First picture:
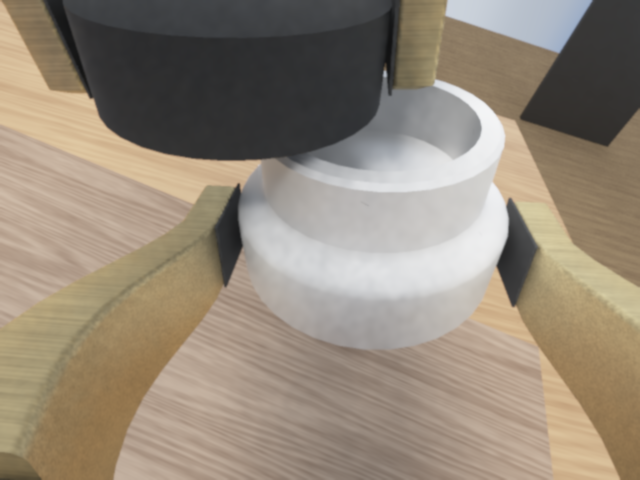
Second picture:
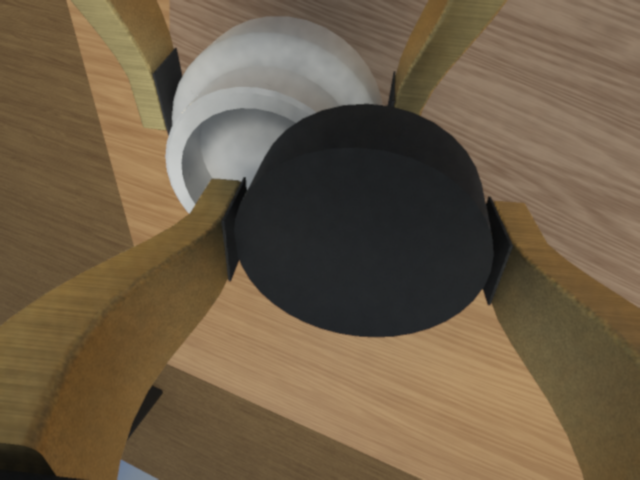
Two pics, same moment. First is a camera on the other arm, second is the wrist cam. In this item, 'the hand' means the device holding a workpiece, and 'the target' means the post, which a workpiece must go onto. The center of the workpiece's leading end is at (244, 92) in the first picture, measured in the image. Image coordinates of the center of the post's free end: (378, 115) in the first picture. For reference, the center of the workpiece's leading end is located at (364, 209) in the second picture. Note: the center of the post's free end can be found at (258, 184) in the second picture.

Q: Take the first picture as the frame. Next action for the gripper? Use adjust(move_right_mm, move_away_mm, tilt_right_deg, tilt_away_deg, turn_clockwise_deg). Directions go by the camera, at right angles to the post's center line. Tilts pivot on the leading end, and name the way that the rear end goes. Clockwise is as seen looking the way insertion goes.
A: adjust(29.3, -5.0, -2, -2, 0)
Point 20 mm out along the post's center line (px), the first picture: (388, 15)
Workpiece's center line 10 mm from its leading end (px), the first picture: (240, 44)
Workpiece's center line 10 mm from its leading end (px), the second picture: (361, 234)
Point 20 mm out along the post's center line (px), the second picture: (238, 229)
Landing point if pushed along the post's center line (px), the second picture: (365, 202)
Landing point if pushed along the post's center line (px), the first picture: (246, 107)
